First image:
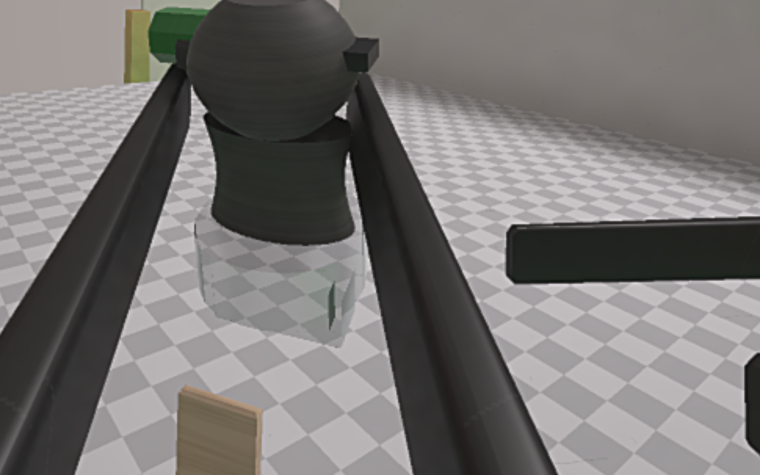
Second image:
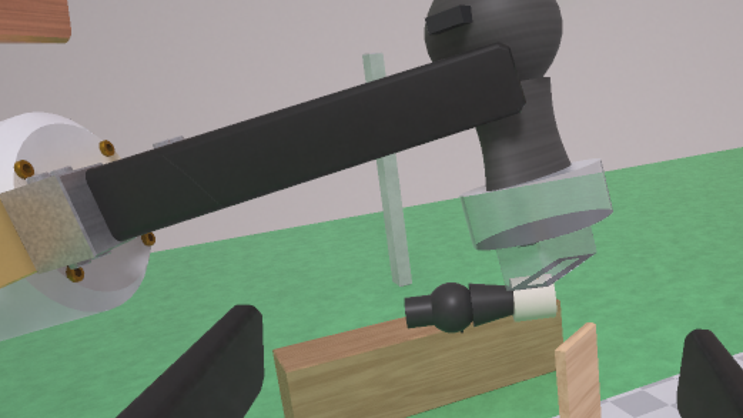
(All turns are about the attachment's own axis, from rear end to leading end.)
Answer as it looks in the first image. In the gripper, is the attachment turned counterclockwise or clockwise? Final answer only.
Clockwise
